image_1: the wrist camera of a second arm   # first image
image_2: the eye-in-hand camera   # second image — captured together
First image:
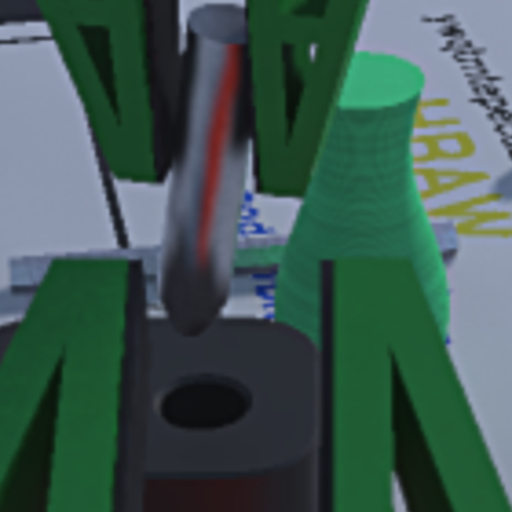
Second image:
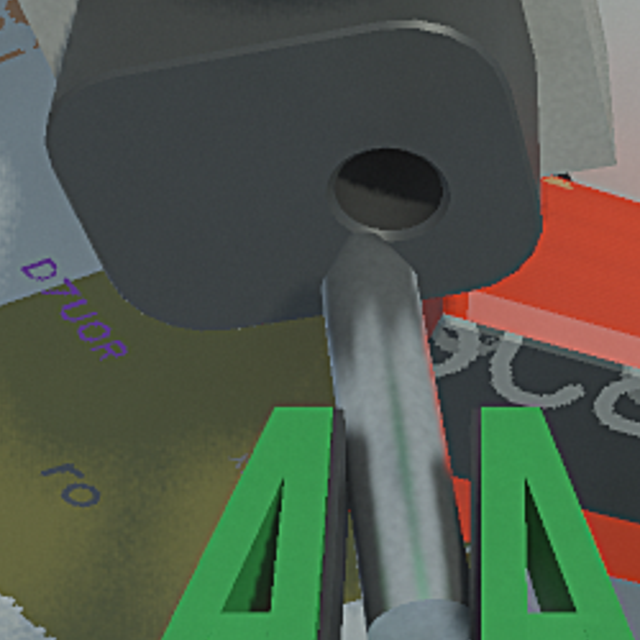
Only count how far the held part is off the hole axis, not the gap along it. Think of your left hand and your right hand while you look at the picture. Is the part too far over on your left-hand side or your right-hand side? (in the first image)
It's too far over on the left-hand side.
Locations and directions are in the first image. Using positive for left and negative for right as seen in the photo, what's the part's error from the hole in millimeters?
+1.2 mm
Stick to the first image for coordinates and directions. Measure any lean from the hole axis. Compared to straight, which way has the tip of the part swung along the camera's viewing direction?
Away from the camera
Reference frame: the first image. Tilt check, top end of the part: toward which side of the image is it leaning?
Right
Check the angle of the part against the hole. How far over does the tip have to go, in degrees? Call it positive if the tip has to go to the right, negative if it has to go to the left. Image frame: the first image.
+8°
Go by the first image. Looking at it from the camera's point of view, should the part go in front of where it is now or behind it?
front
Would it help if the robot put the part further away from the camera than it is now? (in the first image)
No
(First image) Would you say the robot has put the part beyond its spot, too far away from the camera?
Yes
